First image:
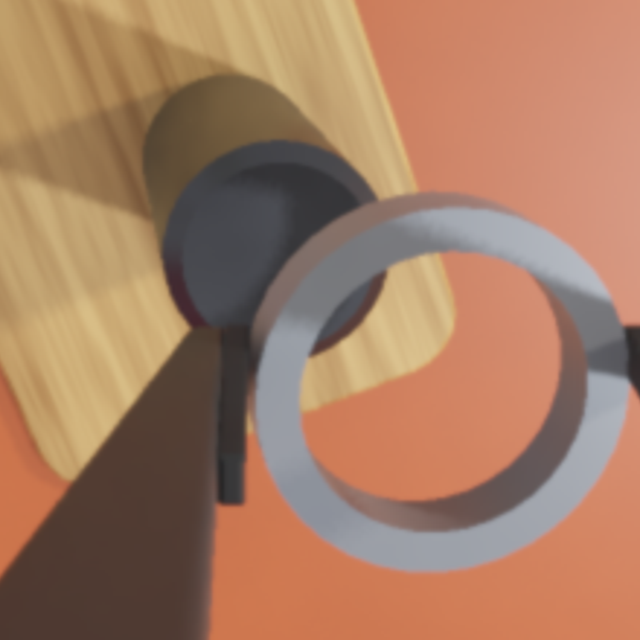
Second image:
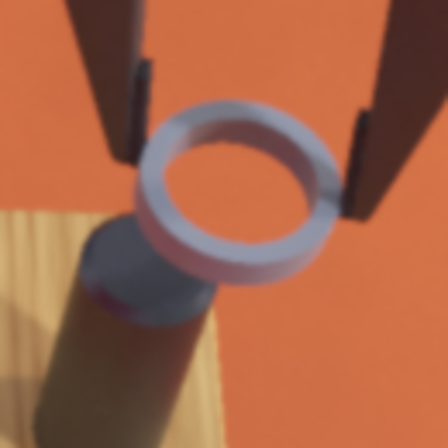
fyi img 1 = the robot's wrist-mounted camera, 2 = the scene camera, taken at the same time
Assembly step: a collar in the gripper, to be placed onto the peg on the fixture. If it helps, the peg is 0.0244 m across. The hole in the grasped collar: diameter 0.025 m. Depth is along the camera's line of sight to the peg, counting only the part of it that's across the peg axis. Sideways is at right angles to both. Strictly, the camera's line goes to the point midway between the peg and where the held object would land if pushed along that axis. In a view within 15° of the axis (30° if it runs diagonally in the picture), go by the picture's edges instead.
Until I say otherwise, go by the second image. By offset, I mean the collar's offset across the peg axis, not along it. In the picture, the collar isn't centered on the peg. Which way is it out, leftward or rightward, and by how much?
Rightward, 9.5 mm
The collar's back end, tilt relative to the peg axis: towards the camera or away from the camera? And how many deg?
0°
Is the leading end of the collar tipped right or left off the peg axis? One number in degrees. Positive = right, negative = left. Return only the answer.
-2
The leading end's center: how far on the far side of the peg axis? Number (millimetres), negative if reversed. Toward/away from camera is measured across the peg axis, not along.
-4.0
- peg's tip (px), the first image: (279, 258)
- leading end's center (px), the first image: (424, 369)
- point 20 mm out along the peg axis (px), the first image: (306, 310)
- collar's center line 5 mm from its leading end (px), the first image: (438, 387)
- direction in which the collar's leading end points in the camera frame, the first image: [-0.14, -0.27, 0.95]
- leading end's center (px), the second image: (231, 205)
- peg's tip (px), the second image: (151, 261)
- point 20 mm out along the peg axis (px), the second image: (172, 195)
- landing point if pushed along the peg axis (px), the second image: (199, 295)
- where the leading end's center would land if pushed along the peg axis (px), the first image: (369, 290)
